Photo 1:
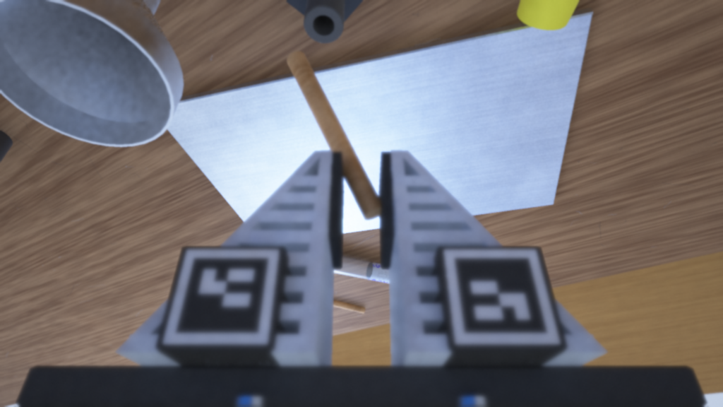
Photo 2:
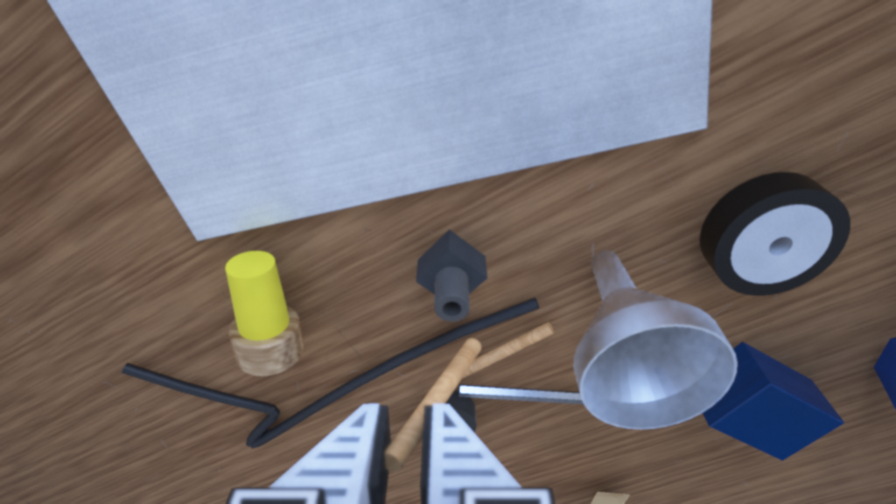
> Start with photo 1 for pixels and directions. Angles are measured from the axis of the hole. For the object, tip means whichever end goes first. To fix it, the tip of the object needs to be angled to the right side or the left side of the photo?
It needs to be angled to the right side.
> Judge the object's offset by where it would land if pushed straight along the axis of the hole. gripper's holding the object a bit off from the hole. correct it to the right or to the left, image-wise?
to the right
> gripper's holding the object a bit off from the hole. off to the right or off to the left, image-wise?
to the left
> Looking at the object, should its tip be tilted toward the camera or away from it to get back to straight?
away
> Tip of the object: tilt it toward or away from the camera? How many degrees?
Away, 5°
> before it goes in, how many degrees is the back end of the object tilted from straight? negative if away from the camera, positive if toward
-5°
